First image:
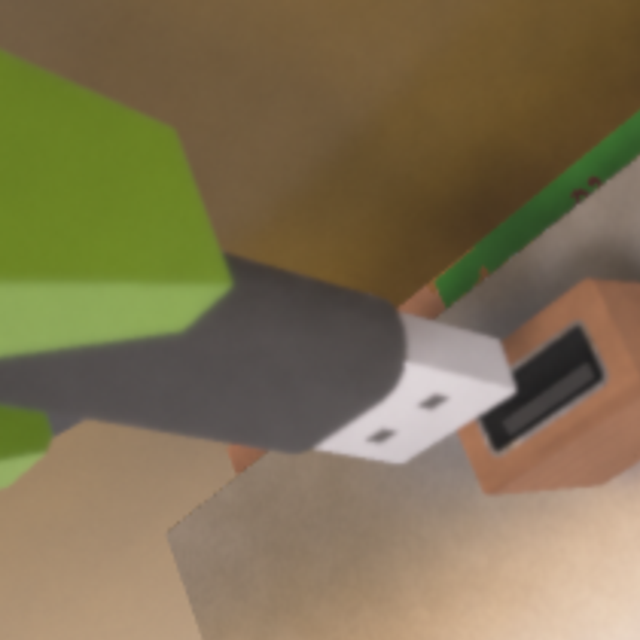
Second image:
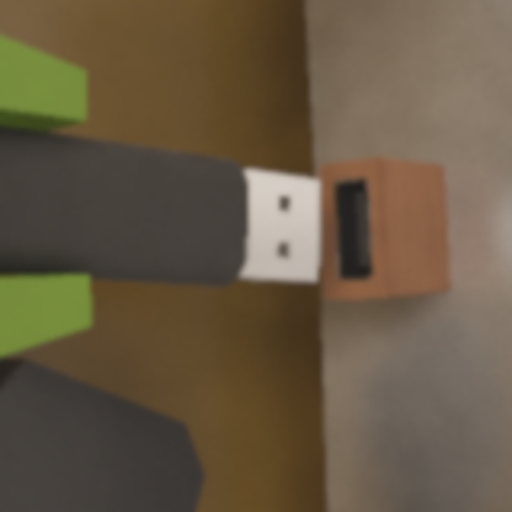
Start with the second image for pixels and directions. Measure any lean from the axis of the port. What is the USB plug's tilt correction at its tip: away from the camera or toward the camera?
The tip needs 8° away from the camera.

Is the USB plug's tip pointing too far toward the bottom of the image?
Yes

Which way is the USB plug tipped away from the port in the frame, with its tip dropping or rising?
dropping

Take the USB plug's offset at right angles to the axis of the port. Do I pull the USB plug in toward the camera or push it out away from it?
Push it out away from the camera, 1 mm.

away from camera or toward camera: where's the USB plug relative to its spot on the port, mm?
toward camera, 1 mm

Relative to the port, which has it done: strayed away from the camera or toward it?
toward
